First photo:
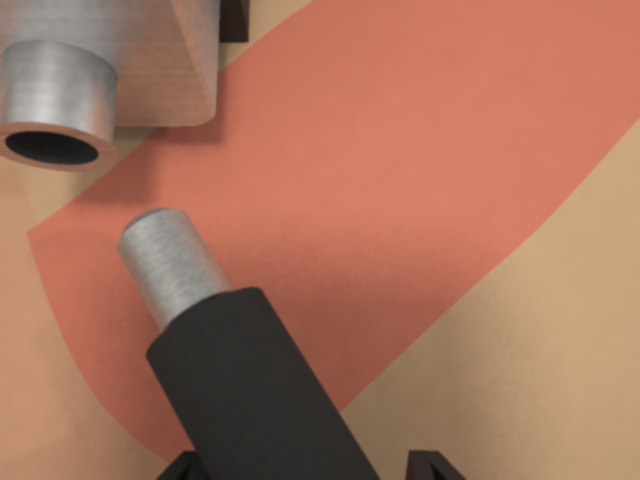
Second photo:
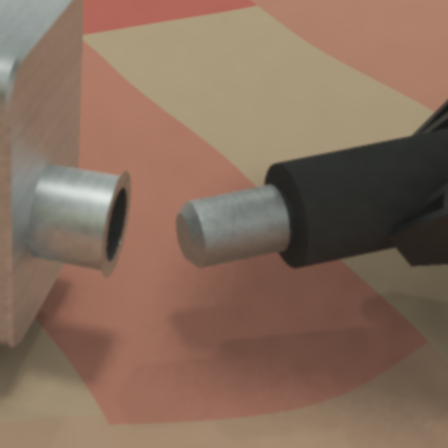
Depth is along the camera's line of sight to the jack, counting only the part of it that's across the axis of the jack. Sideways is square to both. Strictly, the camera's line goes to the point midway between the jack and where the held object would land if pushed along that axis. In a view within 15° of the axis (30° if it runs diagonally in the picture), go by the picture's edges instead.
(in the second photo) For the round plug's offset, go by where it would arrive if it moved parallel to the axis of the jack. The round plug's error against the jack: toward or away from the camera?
Away
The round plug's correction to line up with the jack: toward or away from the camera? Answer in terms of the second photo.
Toward
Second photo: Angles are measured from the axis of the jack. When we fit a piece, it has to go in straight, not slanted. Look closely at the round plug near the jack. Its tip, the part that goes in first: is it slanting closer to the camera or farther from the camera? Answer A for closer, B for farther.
A
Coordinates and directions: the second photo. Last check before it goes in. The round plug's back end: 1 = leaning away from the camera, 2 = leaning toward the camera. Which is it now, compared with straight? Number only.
1
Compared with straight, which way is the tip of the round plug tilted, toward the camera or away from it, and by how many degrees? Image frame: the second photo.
Toward the camera, 25°
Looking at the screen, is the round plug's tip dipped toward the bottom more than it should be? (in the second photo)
Yes
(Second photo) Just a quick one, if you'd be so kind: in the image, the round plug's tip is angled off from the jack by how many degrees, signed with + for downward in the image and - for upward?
+22°
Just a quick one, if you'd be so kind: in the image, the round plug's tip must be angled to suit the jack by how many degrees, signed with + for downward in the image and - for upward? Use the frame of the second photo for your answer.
-22°
